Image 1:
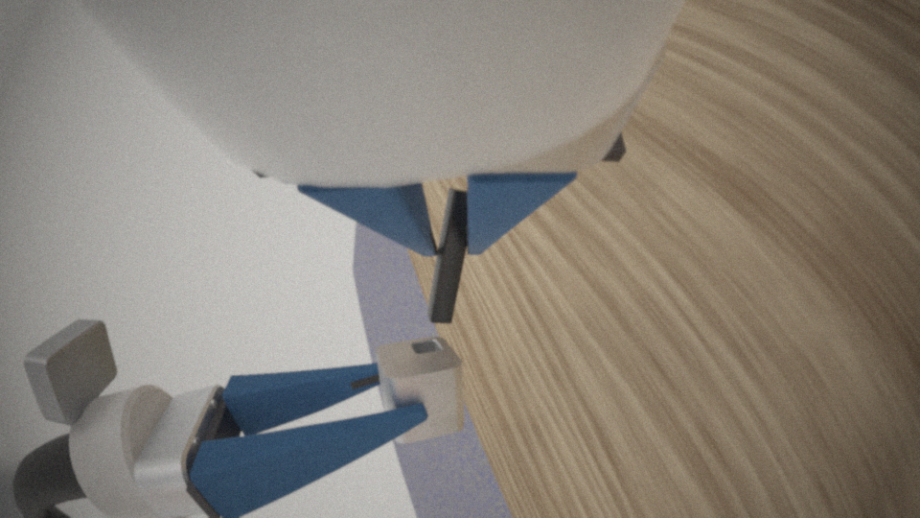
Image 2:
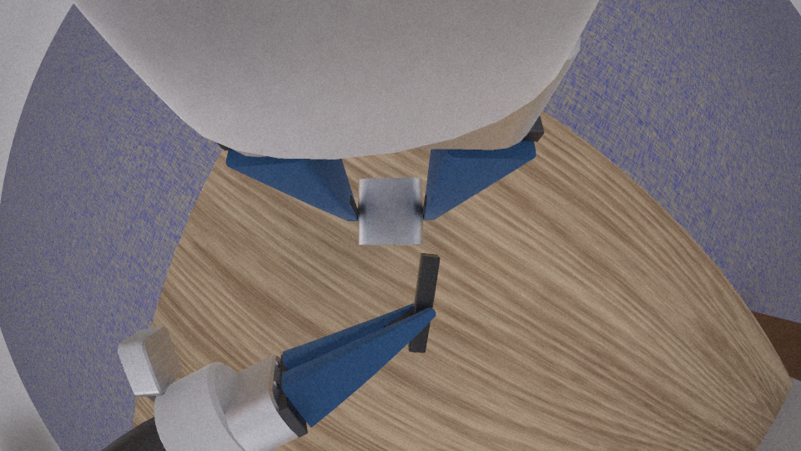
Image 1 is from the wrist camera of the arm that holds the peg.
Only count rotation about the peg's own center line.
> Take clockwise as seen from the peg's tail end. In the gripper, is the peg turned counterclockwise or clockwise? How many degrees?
counterclockwise, 17°

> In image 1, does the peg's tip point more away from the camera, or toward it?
away

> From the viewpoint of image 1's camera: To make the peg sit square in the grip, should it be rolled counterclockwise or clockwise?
clockwise

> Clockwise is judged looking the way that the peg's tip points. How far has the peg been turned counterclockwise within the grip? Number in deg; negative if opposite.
+17

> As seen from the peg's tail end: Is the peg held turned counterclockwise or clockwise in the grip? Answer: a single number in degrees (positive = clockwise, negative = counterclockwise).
-17
